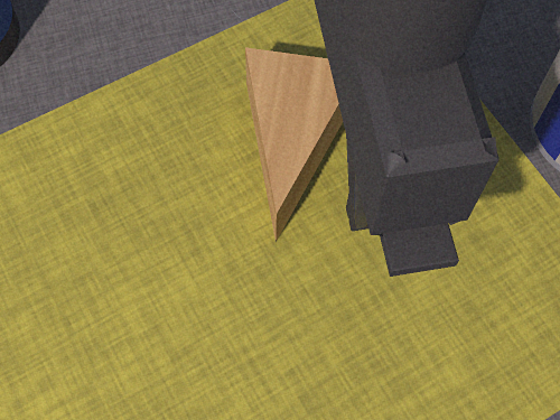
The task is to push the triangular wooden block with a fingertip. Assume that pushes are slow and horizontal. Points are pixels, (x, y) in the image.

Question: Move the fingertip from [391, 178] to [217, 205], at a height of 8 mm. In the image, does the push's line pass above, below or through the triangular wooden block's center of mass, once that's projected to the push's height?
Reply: Below it

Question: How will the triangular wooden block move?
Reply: It slides, and turns clockwise by about 35° (seen from above).
